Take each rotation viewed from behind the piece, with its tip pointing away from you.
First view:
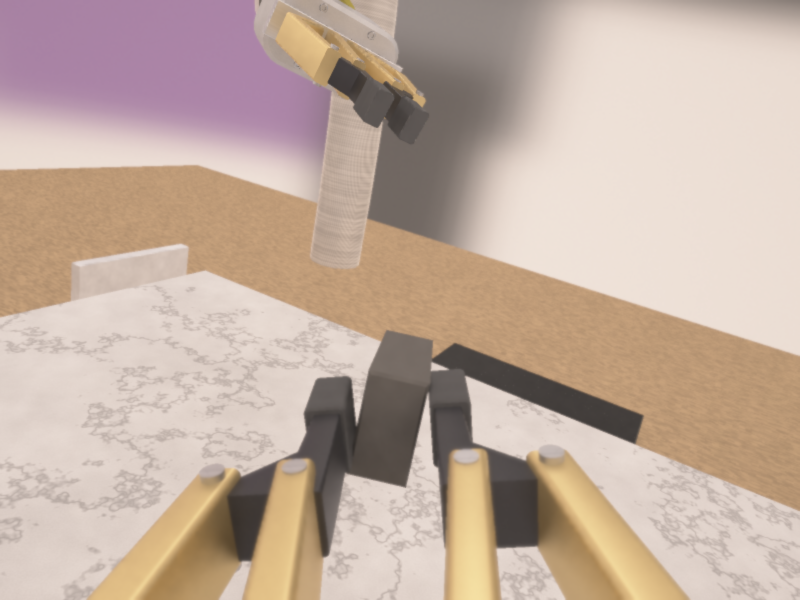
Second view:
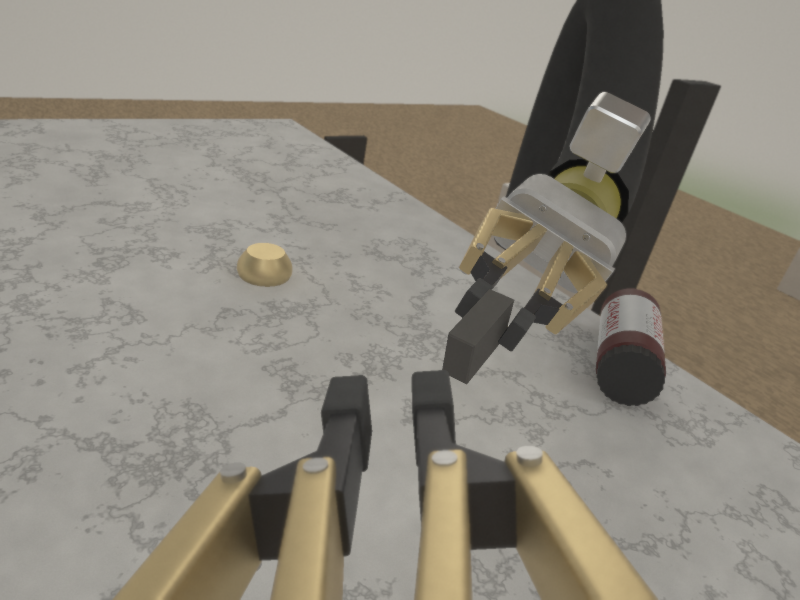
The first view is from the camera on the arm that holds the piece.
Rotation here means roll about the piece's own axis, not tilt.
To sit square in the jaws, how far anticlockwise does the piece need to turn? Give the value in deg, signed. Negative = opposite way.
16
